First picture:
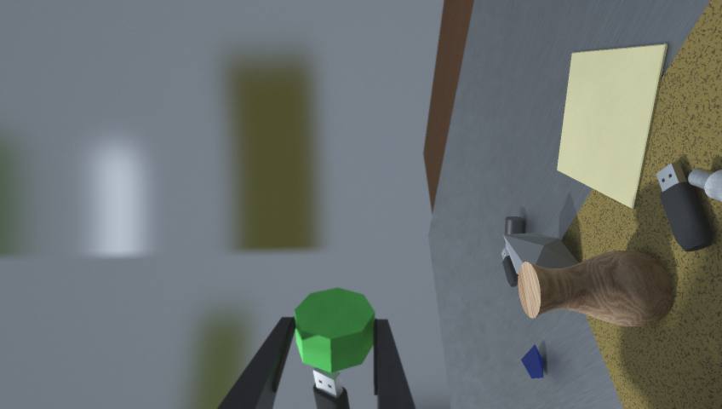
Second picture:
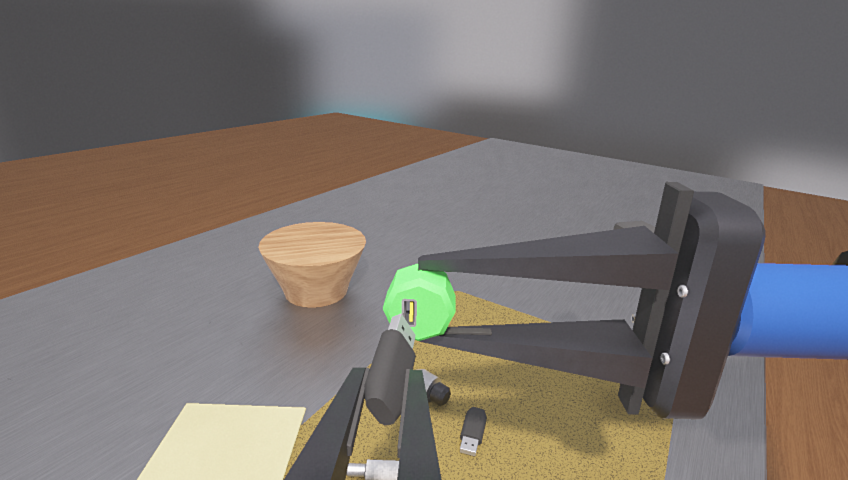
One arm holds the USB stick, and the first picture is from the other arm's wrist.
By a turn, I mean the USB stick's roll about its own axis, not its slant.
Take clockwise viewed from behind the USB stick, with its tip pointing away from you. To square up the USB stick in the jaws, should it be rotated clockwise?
yes
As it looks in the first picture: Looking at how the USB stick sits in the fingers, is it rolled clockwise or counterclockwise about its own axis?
clockwise
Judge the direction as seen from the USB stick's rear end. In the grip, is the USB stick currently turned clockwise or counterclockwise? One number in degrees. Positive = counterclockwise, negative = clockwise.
31
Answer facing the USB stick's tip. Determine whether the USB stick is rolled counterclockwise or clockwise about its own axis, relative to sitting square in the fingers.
clockwise
